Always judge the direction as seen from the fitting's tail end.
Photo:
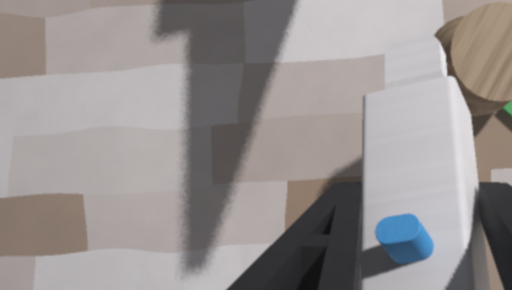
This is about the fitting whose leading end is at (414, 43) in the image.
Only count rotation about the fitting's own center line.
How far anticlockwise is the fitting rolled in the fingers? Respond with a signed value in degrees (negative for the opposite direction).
+20
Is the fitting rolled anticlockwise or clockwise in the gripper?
anticlockwise
